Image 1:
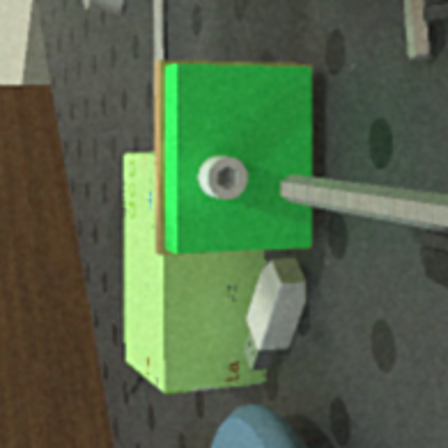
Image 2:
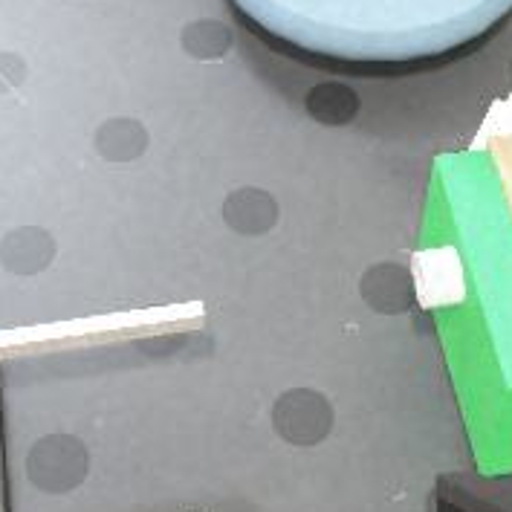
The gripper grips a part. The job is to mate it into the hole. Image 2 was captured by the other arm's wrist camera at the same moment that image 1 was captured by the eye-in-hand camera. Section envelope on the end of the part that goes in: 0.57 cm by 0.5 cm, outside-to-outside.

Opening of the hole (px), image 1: (227, 178)
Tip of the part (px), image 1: (291, 188)
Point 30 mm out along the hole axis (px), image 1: (272, 185)
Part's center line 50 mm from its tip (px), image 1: (412, 207)
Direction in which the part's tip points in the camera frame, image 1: [-0.37, 0.00, 0.93]
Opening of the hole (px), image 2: (419, 280)
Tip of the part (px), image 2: (204, 314)
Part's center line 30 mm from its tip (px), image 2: (41, 339)
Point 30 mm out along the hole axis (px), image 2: (260, 305)
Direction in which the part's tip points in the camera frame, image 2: [0.99, -0.14, 0.08]
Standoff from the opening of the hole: 40.6 mm
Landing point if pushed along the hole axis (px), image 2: (419, 280)
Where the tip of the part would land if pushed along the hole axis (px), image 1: (227, 178)
